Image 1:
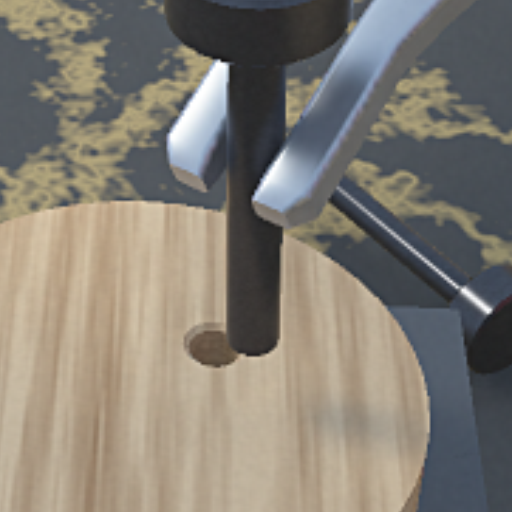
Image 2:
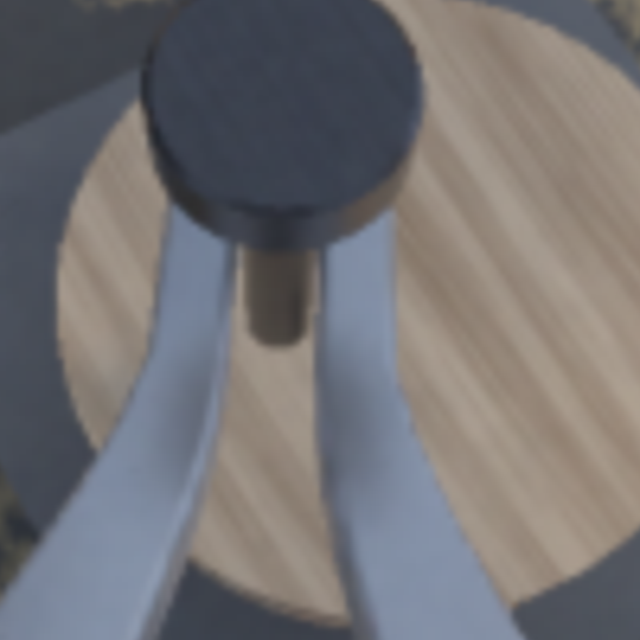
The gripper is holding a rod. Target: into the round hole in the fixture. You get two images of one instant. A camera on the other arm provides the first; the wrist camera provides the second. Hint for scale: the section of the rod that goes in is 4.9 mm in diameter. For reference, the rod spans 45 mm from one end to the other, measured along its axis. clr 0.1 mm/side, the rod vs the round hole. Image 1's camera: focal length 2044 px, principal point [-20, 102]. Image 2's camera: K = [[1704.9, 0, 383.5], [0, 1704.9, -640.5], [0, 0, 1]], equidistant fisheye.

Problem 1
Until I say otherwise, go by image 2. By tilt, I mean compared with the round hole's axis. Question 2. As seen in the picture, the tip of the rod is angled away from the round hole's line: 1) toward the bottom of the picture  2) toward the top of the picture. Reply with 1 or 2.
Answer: 1

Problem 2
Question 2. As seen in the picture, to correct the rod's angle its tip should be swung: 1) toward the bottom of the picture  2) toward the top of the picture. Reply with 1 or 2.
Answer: 2

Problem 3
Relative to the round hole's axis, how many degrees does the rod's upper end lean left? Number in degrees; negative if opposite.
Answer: -1

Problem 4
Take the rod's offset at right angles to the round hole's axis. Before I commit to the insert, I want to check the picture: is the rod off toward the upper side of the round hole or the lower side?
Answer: It's off toward the upper side in the picture.

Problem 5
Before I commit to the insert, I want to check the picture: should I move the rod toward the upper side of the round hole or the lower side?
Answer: Move it toward the lower side in the picture.

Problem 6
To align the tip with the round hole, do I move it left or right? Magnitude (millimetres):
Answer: 6.6 mm right

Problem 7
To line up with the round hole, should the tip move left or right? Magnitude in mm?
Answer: 6.6 mm right
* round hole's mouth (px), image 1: [215, 344]
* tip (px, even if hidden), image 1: [252, 339]
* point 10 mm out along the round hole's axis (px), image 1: [220, 269]
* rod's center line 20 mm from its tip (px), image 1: [255, 182]
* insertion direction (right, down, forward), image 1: [0.02, 0.79, 0.61]
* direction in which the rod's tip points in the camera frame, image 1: [0.07, 0.76, 0.64]
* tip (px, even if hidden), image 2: [278, 321]
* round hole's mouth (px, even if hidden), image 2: [362, 401]
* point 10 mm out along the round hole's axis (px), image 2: [365, 379]
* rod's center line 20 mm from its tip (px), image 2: [279, 238]
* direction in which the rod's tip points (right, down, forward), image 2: [-0.06, 0.75, 0.66]
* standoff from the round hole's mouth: 8.3 mm
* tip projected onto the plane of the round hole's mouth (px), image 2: [279, 342]
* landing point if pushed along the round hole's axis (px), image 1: [247, 401]

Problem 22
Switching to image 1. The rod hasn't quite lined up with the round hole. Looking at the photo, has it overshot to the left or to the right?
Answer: It has overshot to the right.

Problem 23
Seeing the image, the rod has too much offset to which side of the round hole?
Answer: The right
